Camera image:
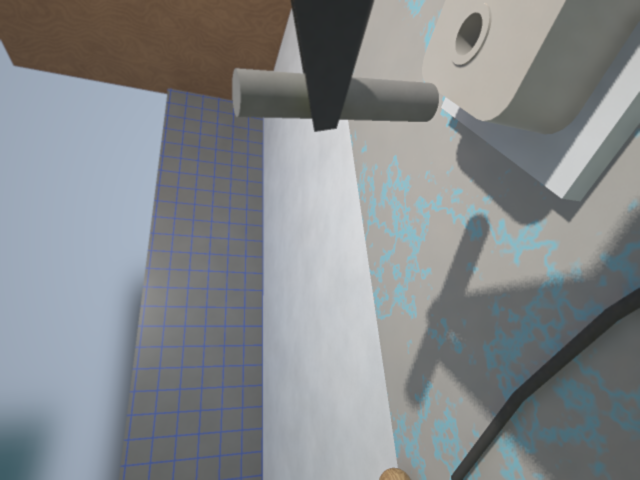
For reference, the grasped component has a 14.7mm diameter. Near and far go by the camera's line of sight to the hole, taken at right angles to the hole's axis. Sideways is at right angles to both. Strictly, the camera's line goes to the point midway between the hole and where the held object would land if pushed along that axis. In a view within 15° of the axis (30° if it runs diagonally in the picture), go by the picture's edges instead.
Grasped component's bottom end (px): [426, 102]
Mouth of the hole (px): [468, 34]
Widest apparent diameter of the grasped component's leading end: 40 px
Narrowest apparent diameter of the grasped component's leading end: 22 px
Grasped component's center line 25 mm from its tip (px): [371, 100]
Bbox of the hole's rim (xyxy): [455, 12, 482, 55]
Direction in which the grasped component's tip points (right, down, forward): [0.93, -0.09, 0.36]
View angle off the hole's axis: 57°
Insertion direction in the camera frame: [0.94, 0.07, 0.32]
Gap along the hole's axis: 11.5 mm
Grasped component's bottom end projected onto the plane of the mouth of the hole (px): [451, 108]
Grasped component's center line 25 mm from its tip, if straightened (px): [369, 90]
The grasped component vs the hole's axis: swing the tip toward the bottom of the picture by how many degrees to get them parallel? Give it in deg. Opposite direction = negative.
7
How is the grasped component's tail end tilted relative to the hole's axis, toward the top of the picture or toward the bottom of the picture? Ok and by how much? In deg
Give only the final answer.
7° down
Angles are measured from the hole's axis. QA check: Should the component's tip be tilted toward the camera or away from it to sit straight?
The tip should be tilted 7° toward the camera.
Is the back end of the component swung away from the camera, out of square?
No
